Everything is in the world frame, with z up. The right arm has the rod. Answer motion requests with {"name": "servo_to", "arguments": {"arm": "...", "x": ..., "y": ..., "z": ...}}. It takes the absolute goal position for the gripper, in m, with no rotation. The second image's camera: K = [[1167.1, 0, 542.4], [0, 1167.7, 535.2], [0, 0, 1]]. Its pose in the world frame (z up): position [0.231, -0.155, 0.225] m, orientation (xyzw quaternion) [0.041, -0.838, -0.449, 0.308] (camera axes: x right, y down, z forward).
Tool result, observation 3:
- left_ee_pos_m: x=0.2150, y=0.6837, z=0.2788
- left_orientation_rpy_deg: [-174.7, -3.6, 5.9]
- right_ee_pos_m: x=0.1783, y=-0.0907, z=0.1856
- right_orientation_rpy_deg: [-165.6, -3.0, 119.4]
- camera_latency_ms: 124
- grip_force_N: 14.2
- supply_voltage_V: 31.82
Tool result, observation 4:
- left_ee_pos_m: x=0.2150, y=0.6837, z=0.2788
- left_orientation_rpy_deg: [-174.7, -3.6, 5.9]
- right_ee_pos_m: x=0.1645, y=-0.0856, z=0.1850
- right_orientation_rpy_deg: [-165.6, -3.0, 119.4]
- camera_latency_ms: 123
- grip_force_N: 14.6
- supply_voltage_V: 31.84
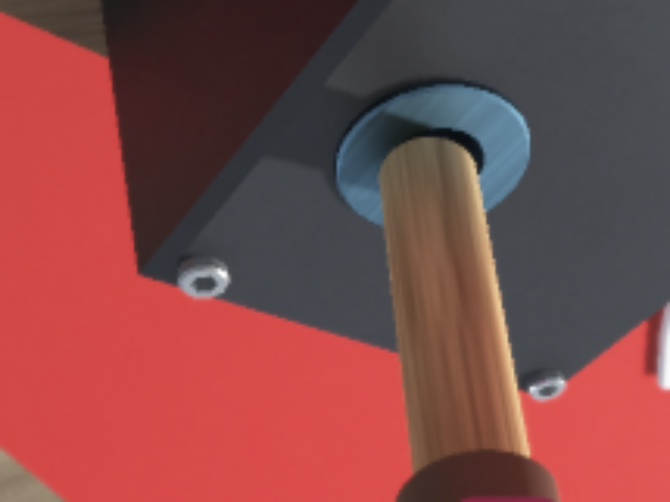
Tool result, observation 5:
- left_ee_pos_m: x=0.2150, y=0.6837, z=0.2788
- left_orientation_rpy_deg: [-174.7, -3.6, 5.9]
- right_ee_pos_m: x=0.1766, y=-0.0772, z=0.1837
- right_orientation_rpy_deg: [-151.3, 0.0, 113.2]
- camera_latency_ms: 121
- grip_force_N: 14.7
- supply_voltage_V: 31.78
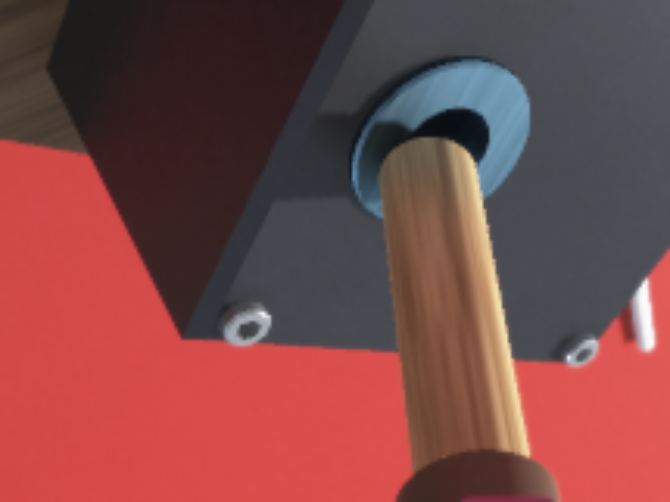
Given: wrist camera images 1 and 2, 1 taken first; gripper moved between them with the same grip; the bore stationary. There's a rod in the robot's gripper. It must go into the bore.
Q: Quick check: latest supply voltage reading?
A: 31.78 V
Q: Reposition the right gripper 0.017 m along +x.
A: {"name": "servo_to", "arguments": {"arm": "right", "x": 0.1936, "y": -0.0772, "z": 0.1837}}
